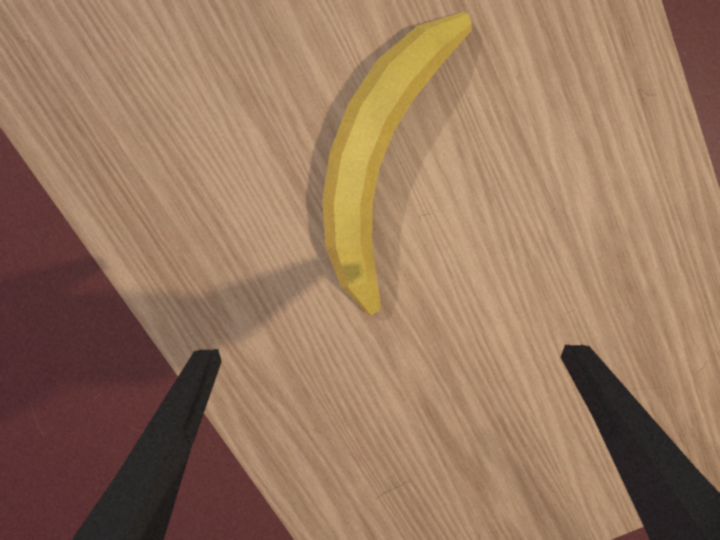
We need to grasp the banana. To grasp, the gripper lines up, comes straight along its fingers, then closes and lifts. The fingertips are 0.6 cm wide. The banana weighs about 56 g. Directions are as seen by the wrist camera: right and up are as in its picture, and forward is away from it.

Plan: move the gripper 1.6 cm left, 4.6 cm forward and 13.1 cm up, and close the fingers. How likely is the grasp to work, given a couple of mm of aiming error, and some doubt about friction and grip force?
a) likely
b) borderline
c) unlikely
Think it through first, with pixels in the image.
Open fingertips: [218, 19] and [471, 16]
Their height above the table: 3.8 cm
Way in: clear.
Between the pads: nothing. They close 2.8 cm short of it.
Answer: c

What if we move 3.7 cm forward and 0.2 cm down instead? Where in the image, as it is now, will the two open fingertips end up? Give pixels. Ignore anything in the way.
[251, 342] and [517, 338]

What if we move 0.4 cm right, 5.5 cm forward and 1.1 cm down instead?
[271, 354] and [511, 351]
